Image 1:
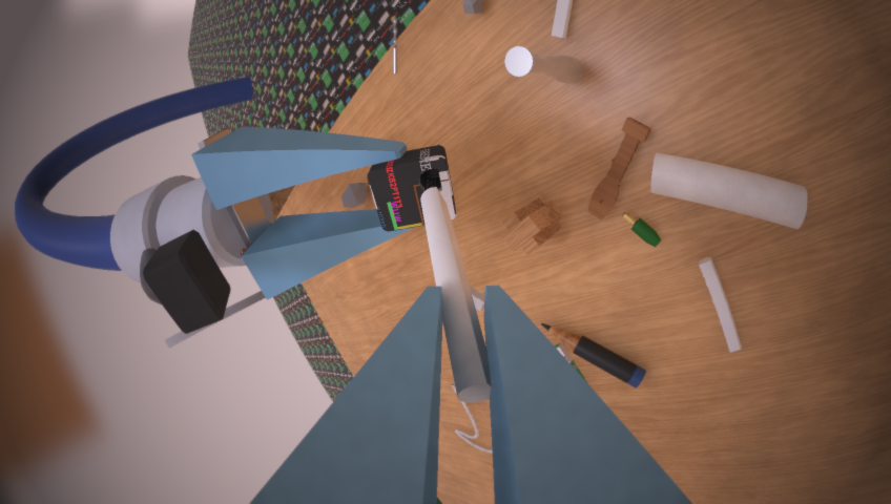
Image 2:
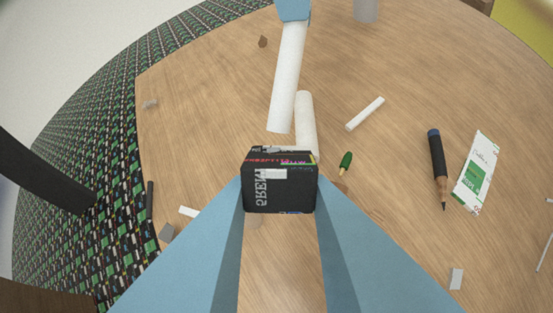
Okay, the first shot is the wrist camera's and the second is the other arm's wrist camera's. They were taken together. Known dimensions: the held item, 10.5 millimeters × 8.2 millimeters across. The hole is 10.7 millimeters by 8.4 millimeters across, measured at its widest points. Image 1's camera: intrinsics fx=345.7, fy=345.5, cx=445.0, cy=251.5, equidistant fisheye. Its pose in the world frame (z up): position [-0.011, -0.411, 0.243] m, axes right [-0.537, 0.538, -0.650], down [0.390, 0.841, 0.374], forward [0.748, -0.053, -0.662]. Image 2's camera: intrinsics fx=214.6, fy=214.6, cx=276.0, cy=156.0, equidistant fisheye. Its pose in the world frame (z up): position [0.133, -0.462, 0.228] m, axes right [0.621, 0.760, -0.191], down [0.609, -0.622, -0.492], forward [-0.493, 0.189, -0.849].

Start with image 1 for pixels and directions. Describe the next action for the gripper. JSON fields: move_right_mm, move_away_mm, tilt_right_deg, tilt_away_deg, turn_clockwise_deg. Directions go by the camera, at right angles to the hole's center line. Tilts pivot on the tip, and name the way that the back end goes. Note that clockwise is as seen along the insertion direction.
{"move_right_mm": -0.6, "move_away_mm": -3.9, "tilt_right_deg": -7, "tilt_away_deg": -8, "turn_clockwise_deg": 17}
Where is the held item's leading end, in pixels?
(434, 198)
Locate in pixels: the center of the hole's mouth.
(432, 181)
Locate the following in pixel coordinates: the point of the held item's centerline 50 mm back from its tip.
(458, 300)
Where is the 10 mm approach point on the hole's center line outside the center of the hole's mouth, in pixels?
(432, 191)
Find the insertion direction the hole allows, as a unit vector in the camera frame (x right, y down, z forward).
[-0.04, -0.56, 0.83]
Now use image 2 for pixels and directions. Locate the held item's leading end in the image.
(277, 131)
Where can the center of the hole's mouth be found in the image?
(269, 149)
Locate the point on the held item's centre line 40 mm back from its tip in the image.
(292, 44)
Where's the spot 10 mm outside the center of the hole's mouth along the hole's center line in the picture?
(268, 127)
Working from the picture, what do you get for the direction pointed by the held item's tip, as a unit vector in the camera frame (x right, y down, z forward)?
[-0.16, 0.96, 0.23]
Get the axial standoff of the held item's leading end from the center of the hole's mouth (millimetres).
8.2 mm
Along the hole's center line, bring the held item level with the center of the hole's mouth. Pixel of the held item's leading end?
(277, 149)
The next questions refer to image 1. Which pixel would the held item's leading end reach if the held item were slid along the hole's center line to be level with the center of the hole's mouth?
(434, 190)
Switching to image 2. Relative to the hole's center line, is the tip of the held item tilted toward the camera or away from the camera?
toward
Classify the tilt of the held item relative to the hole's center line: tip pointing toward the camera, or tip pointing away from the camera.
toward
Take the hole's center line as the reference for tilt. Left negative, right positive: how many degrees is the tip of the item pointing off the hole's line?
-9°
